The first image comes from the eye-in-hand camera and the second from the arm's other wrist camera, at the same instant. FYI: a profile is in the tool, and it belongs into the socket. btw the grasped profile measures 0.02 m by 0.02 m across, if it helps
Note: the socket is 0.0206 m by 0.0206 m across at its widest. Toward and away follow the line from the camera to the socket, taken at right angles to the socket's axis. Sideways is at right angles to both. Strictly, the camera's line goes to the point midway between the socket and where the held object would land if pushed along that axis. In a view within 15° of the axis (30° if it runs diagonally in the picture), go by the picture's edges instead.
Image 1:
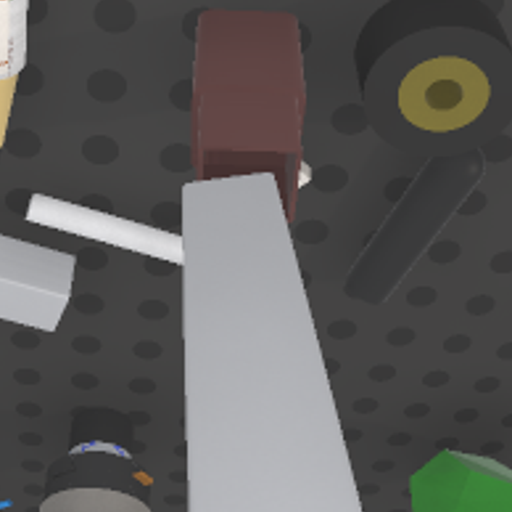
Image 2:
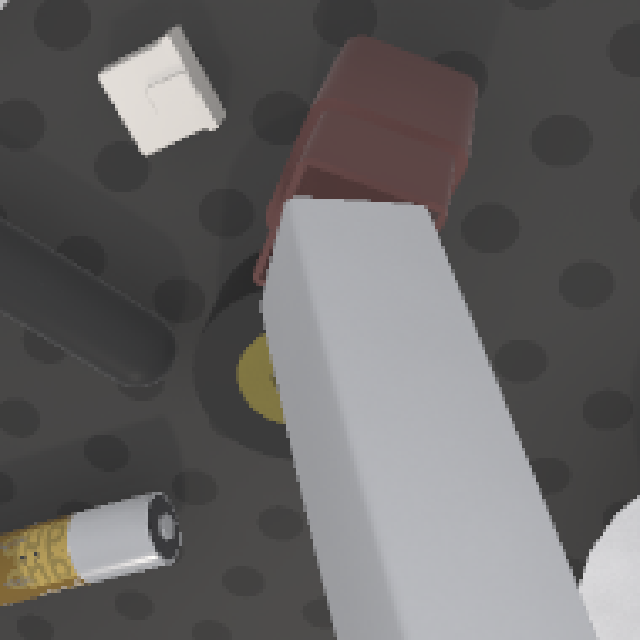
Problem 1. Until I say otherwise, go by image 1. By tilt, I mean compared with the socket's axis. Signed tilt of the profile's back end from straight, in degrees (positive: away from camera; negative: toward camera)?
-19°
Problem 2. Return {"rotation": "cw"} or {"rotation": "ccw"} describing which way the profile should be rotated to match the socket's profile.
{"rotation": "cw"}
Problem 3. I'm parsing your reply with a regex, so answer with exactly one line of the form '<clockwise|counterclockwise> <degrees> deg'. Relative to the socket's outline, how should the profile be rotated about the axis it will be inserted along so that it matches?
clockwise 8 deg
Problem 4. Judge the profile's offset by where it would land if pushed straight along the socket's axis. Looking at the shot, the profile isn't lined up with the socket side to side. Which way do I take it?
Right
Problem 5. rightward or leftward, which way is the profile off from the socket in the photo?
leftward
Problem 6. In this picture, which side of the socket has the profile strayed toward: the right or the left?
It has strayed toward the left.
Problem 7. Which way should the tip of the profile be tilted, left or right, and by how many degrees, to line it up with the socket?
Right, 3 degrees
